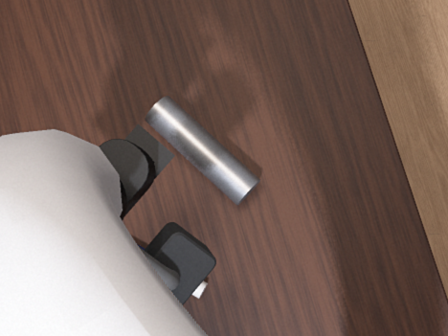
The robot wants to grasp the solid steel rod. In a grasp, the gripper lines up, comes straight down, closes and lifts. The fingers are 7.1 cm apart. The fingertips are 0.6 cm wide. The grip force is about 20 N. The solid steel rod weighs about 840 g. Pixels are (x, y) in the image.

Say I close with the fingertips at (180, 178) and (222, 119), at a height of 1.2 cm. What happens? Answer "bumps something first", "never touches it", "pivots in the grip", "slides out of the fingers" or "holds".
holds
